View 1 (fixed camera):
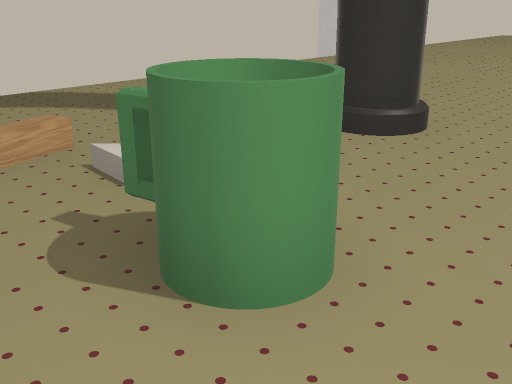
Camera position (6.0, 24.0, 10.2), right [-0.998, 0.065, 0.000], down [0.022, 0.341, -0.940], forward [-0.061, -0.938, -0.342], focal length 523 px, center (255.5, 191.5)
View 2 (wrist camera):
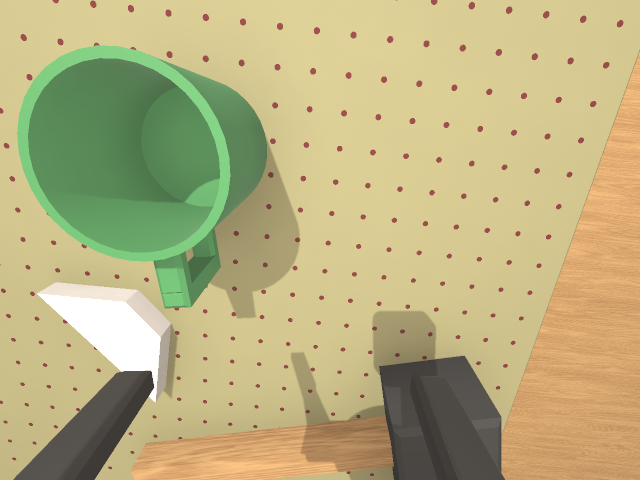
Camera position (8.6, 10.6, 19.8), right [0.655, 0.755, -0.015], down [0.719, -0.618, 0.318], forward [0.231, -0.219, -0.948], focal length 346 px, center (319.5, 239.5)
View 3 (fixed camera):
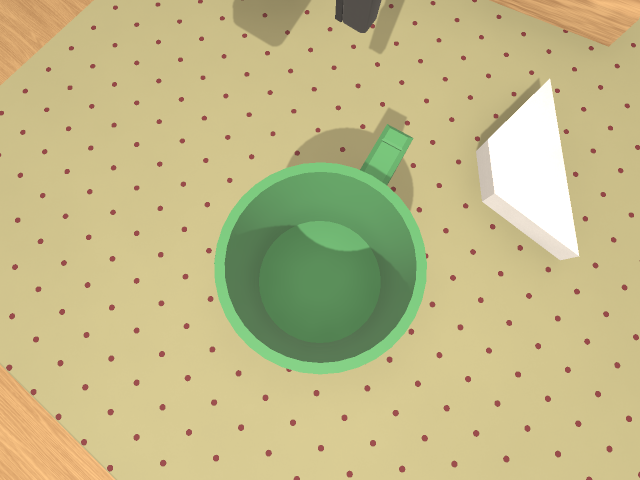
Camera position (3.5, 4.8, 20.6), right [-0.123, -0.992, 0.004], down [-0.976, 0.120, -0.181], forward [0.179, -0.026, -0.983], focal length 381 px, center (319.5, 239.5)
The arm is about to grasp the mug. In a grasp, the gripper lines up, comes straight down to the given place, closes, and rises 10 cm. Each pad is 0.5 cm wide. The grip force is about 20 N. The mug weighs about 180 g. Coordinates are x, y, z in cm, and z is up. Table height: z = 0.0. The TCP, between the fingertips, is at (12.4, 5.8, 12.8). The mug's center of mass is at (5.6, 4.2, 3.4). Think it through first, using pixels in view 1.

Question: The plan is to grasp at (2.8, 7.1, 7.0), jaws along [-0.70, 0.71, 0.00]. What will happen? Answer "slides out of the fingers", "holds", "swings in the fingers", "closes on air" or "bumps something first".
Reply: Open fingertips: (247, 94) and (407, 118)
Their height above the table: 7.0 cm
Way in: clear.
The fingers overlap it by 0.9 cm from their tips.
Width at the pads: 0.3 cm
Once gripped, the pads press on it head-on.
Weight: about 180 g
Center of mass: (233, 182), 4.0 cm horizontally from the middle of where it's gripped
The pads can hold that.
Answer: holds
